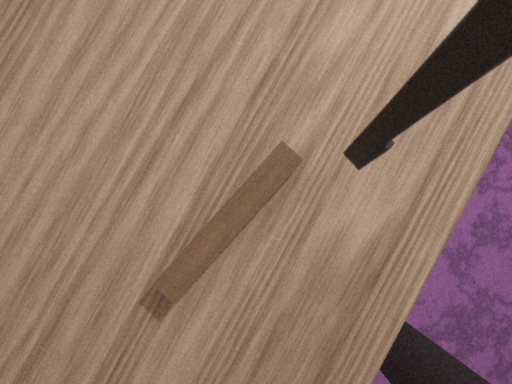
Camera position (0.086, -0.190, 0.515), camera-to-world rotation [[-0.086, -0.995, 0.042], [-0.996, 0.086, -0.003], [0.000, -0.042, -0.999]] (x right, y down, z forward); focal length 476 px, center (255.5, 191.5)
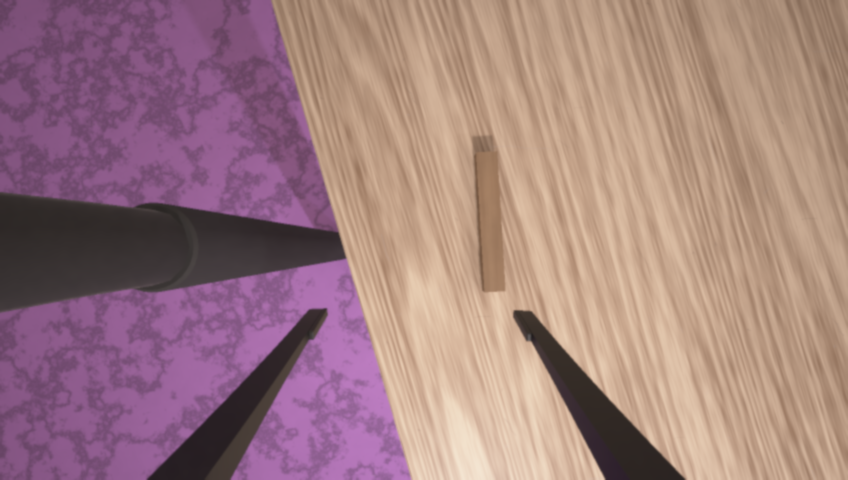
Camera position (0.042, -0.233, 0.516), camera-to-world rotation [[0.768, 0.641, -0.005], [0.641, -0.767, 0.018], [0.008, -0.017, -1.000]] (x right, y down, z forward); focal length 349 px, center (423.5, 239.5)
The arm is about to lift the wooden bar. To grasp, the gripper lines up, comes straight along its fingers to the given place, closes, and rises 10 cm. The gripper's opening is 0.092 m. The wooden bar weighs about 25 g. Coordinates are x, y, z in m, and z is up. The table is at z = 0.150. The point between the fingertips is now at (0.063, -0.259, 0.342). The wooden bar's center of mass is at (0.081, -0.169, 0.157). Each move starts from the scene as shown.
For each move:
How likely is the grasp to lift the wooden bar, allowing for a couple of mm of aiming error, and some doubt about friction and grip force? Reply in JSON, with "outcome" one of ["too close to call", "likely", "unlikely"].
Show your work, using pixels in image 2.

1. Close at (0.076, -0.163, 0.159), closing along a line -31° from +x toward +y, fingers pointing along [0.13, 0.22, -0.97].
Open fingertips: (475, 172) and (504, 257)
Their height above the table: 0.009 m
Way in: a finger hits the wooden bar at (502, 258).
Answer: {"outcome": "unlikely"}

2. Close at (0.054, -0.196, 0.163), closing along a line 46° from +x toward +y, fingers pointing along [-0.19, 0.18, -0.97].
Open fingertips: (408, 230) and (498, 219)
Their height above the table: 0.013 m
Way in: a finger hits the wooden bar at (499, 221).
Answer: {"outcome": "unlikely"}

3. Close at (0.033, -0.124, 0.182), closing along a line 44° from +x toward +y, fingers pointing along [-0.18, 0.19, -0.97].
Open fingertips: (439, 156) and (534, 150)
Their height above the table: 0.032 m
Way in: clear.
Between the pads: nothing. They close 0.018 m short of it.
Answer: {"outcome": "unlikely"}
